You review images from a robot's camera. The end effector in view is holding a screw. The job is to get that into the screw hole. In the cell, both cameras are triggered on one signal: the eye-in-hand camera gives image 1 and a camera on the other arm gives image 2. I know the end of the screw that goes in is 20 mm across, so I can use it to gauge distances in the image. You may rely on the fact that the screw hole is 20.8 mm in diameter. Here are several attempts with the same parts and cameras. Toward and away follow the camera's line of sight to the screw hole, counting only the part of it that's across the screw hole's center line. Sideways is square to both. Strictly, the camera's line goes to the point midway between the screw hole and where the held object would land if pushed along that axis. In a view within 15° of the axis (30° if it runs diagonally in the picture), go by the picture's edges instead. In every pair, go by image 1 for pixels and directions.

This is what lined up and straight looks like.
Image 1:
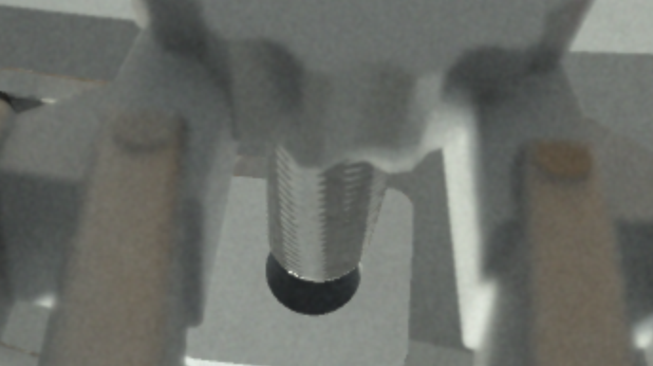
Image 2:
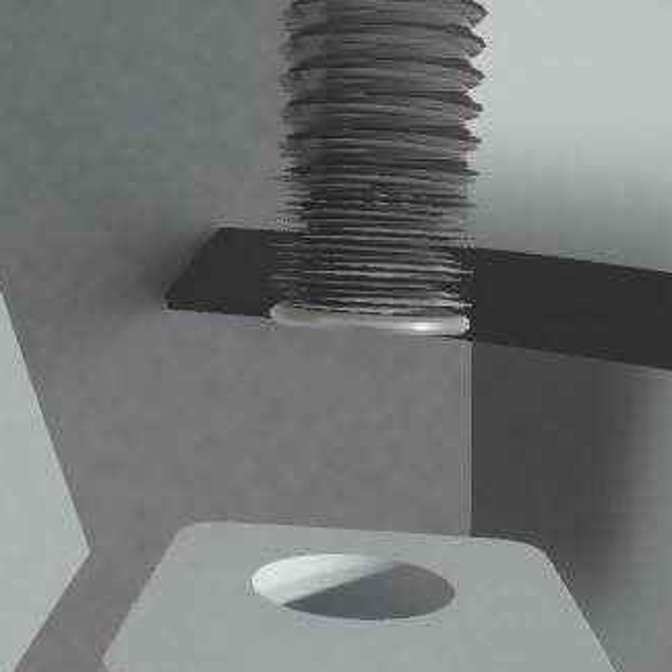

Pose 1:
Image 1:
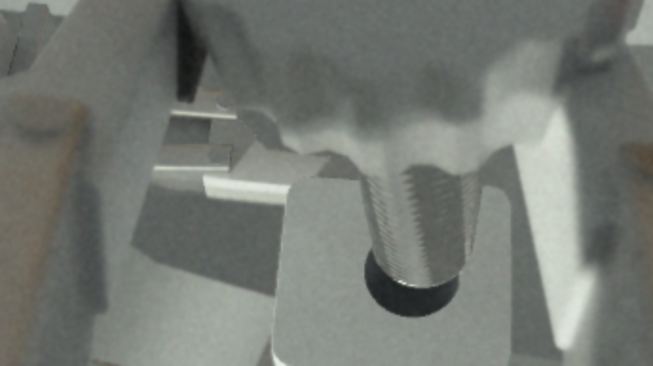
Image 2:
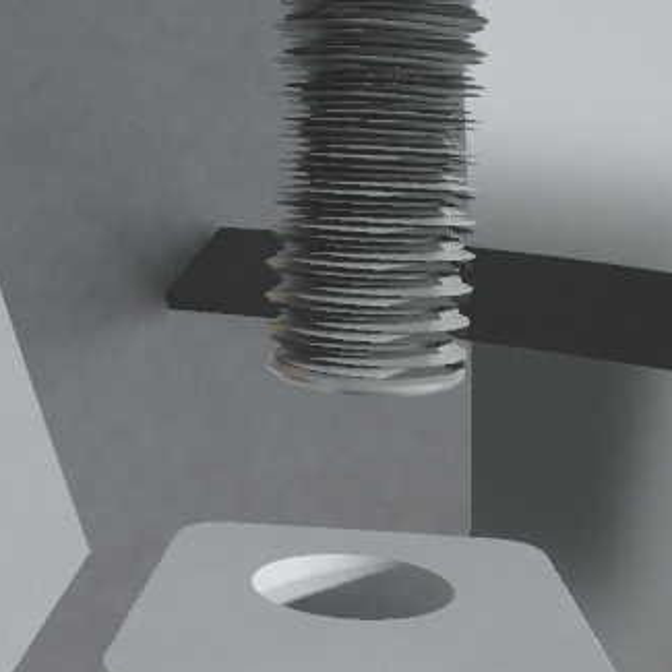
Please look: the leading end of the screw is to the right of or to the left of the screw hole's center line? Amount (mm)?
0 mm

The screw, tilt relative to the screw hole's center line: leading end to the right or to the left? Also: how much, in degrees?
Right, 6 deg

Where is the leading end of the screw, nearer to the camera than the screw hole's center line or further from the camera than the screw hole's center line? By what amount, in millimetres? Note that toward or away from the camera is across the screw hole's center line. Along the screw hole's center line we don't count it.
0 mm
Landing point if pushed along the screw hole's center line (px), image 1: (412, 270)

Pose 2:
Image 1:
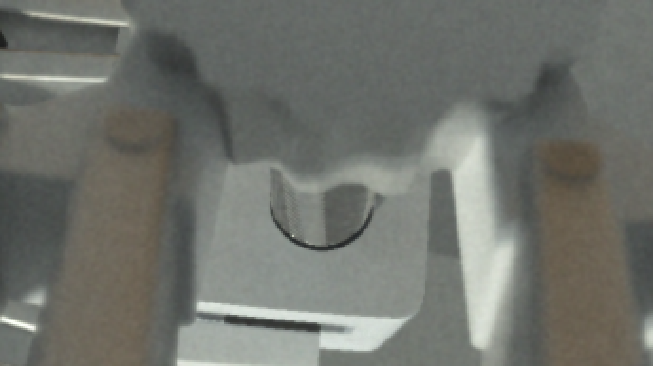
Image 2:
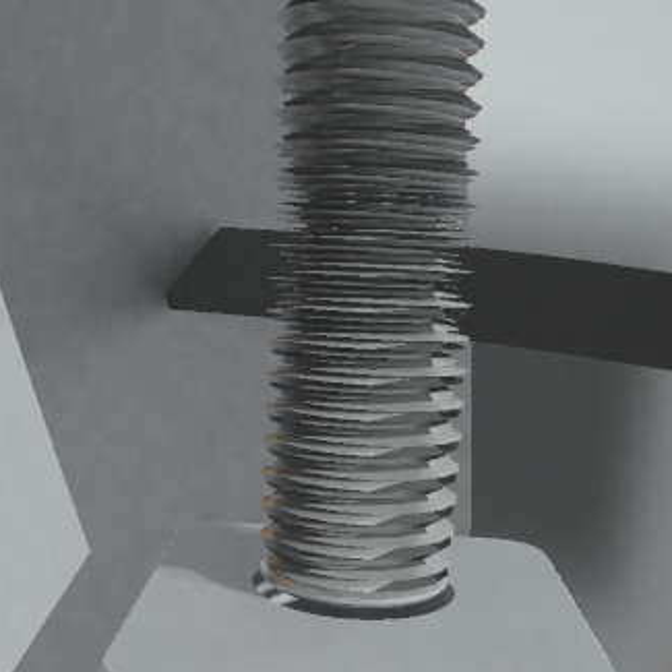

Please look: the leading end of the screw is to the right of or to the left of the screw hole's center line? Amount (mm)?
0 mm

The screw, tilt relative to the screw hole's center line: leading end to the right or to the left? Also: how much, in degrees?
0 deg

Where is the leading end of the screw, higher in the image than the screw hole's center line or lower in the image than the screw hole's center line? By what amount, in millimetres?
0 mm

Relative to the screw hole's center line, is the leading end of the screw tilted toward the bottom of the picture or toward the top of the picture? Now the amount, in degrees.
0 deg
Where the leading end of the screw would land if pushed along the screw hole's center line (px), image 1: (321, 200)

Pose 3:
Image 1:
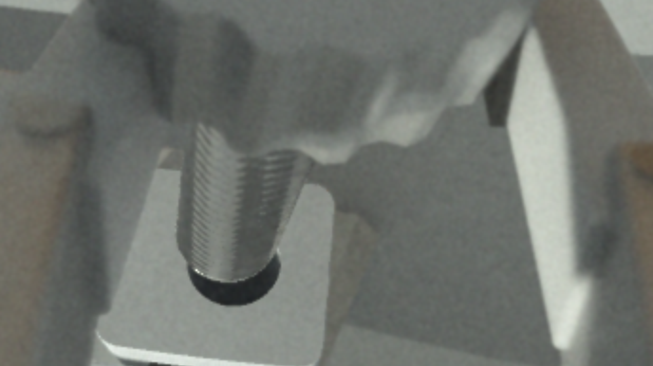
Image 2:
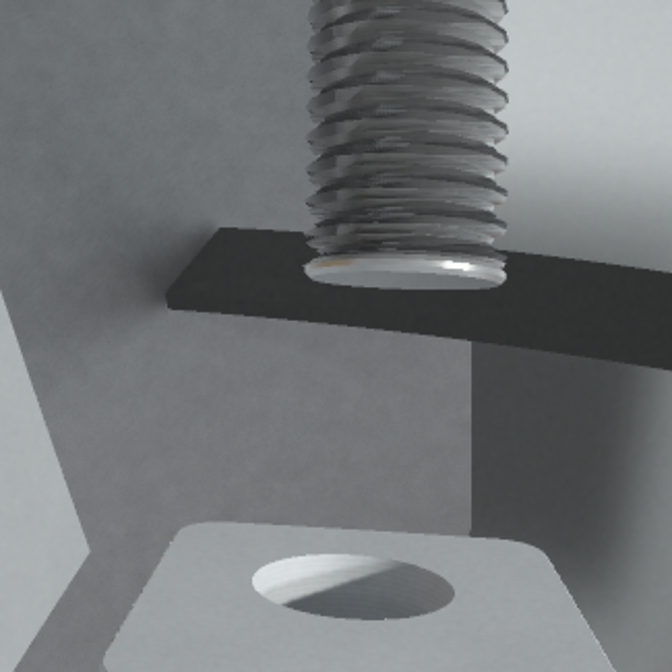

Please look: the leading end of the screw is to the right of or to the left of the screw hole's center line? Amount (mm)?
Left, 1 mm

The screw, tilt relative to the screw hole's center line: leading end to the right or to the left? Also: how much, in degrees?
Left, 7 deg

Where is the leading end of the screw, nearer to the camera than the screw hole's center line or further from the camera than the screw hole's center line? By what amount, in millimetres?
Nearer, 3 mm
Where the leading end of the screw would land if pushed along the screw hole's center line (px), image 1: (232, 275)

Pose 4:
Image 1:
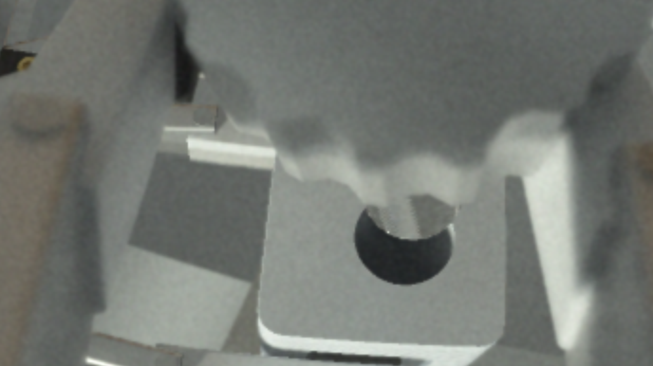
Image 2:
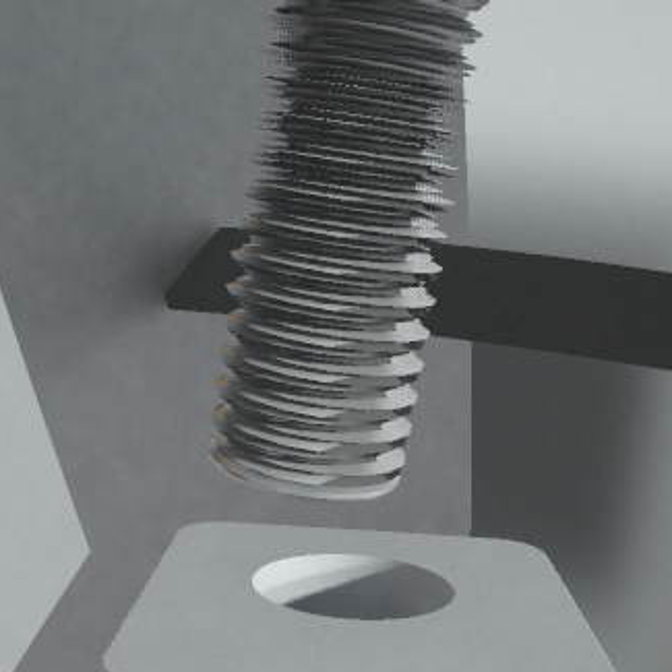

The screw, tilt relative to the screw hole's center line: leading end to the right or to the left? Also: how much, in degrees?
Right, 4 deg

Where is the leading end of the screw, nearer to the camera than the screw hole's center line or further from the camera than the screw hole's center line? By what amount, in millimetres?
Further, 5 mm

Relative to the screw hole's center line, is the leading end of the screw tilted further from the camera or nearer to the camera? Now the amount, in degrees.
Further, 8 deg
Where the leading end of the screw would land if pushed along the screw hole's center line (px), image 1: (406, 211)
